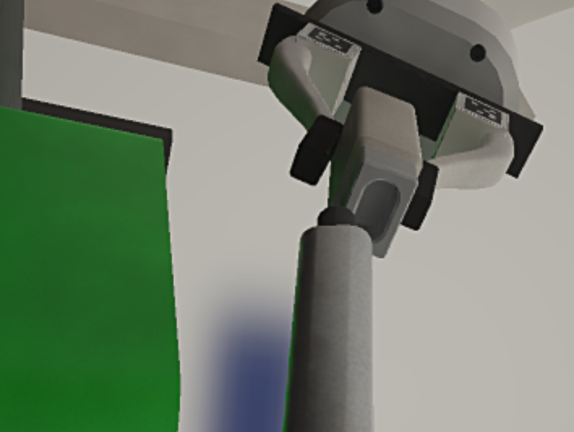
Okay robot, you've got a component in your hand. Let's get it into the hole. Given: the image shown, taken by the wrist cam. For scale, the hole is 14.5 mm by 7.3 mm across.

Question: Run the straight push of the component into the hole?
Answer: No. Tilt the component's rear end 10 deg toward the viewer, pivoting on its tip. Twist it 22 deg clockwise, as seen from its rear end. Shift the component 6.9 mm to the right and 8.5 mm away from the viewer. Then guide it straight in.

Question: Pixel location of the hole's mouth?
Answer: x=374, y=212

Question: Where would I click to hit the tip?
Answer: x=338, y=236

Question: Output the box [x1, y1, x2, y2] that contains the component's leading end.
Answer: [318, 205, 357, 265]

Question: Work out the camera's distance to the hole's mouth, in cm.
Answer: 17.1 cm

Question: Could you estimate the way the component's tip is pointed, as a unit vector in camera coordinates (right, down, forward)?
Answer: [-0.01, -0.76, 0.65]

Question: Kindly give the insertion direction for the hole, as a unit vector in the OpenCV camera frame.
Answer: [-0.02, -0.63, 0.77]

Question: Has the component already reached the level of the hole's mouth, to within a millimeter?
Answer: no

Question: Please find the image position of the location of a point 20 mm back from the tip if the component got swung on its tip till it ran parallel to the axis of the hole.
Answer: x=335, y=297

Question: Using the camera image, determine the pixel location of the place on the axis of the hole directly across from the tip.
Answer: x=375, y=278

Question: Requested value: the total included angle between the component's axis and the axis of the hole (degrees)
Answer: 10
